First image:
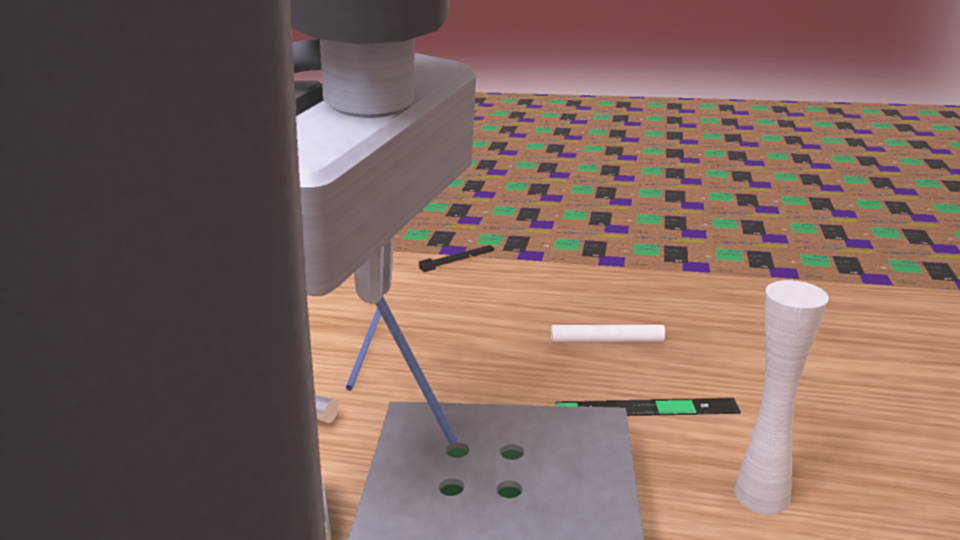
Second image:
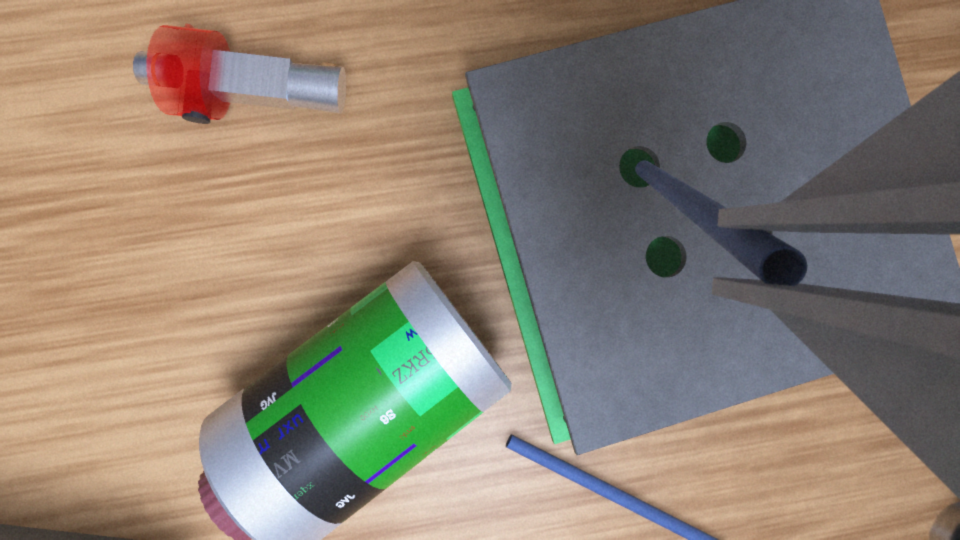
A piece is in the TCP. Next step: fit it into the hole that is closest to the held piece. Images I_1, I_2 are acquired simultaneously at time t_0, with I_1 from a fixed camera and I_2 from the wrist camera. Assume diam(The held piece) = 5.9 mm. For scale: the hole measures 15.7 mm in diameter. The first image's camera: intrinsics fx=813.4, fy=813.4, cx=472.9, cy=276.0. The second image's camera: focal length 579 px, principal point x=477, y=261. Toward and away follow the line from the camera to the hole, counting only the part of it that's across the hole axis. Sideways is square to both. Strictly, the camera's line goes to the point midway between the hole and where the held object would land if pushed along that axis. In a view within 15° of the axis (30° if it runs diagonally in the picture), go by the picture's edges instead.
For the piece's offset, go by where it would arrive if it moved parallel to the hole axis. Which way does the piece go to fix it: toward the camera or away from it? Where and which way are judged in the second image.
Away from the camera, 2.6 mm.
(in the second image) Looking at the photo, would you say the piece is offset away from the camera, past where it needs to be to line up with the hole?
No
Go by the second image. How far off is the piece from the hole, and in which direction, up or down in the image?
1.4 mm down
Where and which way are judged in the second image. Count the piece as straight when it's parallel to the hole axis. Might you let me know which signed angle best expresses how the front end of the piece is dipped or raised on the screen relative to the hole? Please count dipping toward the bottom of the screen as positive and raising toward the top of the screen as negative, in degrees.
-8°
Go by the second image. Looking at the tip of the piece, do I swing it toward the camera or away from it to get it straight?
Toward
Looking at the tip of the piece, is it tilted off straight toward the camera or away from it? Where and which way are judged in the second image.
Away
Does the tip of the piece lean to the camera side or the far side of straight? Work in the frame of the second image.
It leans to the far side, by 19°.
